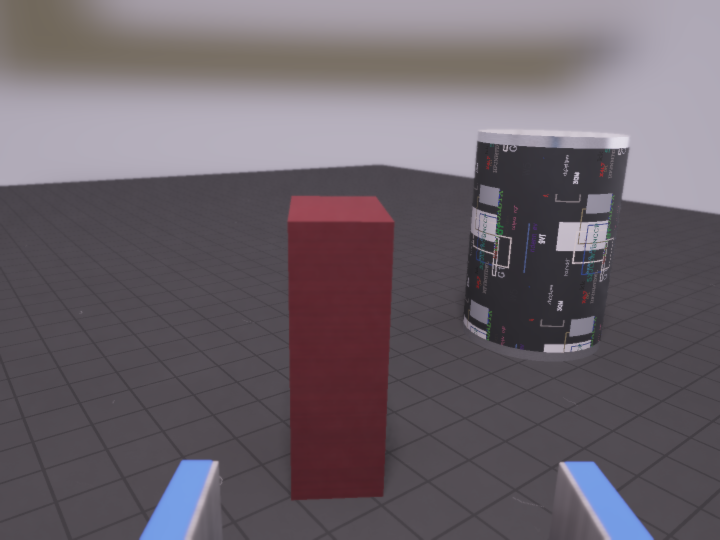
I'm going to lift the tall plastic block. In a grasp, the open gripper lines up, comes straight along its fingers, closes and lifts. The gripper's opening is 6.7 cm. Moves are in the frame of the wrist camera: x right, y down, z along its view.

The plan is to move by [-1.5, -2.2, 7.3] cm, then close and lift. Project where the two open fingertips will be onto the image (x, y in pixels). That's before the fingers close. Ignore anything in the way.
[228, 342] and [431, 345]

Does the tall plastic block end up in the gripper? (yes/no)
yes
